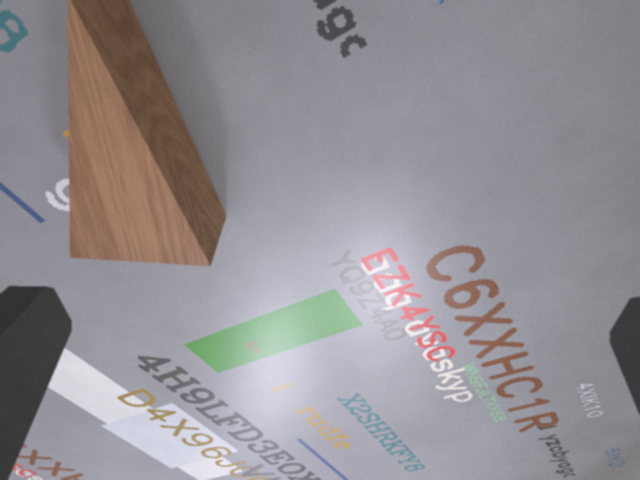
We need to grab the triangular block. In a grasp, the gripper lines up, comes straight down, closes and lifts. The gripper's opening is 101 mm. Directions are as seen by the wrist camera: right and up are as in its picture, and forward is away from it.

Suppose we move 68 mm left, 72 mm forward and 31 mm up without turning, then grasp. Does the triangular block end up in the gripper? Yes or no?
Yes

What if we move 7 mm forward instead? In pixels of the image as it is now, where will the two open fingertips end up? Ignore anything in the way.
(82, 300) and (595, 310)

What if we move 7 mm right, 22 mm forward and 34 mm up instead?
(145, 147) and (585, 149)

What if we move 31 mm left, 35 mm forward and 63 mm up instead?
(19, 45) and (408, 44)

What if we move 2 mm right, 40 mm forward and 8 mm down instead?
(153, 313) and (528, 320)

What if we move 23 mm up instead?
(63, 182) and (619, 187)

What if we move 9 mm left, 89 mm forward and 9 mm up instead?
(169, 247) and (437, 251)

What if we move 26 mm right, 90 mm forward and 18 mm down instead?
(262, 318) and (530, 323)
